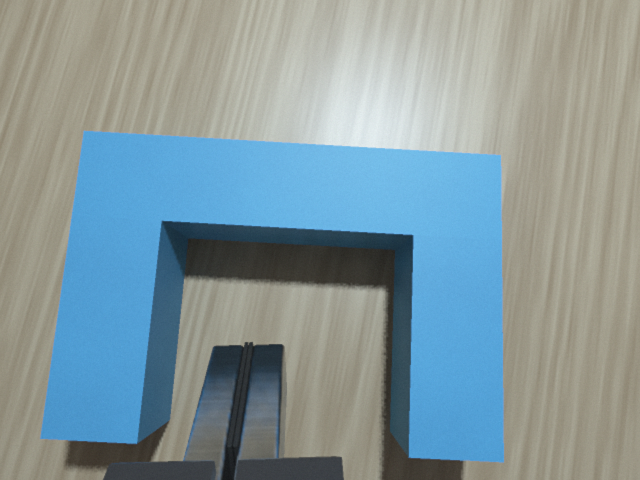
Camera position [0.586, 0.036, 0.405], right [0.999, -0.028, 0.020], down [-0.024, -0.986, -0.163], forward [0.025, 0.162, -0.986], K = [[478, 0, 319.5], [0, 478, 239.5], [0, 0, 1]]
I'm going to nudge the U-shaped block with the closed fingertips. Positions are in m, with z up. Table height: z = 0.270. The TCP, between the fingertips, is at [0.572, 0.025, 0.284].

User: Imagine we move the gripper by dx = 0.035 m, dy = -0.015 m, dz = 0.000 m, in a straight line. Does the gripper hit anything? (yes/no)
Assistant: yes

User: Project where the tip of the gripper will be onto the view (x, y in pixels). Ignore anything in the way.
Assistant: [398, 424]

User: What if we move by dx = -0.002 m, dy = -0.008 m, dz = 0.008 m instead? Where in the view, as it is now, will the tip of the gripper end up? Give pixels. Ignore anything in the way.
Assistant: [236, 404]

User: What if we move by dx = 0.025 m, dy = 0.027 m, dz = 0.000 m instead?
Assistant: [349, 252]

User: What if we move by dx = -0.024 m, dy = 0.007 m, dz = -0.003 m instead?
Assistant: [155, 338]

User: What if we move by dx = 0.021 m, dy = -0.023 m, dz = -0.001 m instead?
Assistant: [339, 461]
